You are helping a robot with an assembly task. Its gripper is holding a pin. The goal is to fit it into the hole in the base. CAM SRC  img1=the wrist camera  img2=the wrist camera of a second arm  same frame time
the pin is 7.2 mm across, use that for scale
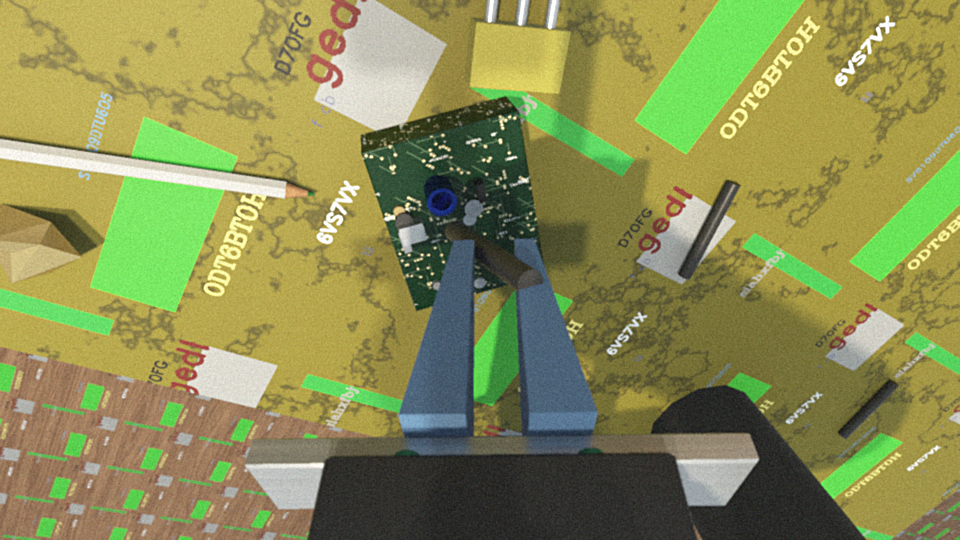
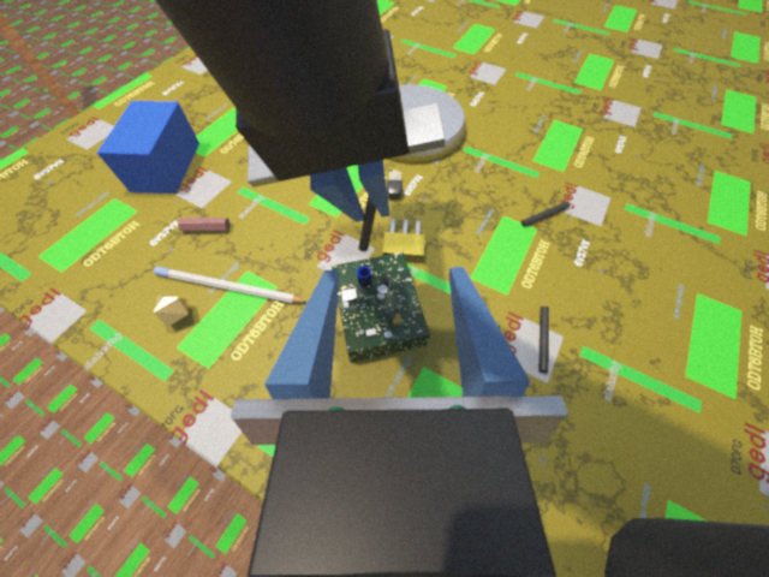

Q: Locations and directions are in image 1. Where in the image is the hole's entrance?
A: (442,202)
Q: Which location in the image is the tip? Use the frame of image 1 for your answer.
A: (454,230)
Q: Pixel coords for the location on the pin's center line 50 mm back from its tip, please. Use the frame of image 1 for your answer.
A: (520,276)
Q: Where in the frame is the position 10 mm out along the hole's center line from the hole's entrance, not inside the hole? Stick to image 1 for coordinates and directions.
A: (445,214)
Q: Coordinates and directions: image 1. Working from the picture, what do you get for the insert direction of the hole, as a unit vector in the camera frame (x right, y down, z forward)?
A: [-0.19, -0.53, 0.83]
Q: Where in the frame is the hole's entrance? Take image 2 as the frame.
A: (364,271)
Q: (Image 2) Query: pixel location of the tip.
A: (363,248)
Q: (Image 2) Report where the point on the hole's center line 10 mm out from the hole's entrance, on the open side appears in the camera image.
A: (363,264)
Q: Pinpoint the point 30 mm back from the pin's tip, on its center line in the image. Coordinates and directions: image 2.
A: (369,213)
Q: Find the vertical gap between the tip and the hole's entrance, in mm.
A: 27.3 mm
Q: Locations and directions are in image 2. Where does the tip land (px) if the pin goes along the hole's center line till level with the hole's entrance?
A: (364,269)
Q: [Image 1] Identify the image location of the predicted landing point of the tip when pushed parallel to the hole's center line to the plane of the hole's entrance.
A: (443,197)
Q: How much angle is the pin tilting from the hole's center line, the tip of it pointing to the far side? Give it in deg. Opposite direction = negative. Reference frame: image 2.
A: -12.2
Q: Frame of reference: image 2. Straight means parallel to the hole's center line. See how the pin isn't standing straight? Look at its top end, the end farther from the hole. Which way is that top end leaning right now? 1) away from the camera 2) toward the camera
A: 1
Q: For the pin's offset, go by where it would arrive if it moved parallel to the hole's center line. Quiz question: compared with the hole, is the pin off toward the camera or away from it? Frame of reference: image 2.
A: Away from it
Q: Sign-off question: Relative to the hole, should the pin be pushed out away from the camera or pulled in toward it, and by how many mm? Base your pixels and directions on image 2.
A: In toward the camera, 2.0 mm
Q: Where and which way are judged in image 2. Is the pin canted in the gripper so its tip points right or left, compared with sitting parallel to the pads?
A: left
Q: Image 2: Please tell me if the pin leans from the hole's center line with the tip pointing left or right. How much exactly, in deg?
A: left, 12.2 degrees
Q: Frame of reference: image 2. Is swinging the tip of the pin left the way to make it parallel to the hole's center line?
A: no
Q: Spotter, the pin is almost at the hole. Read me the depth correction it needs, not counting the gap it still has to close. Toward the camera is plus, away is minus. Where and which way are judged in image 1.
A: -1.9 mm
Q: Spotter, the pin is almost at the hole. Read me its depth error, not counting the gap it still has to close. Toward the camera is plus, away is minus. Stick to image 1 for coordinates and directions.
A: +1.9 mm
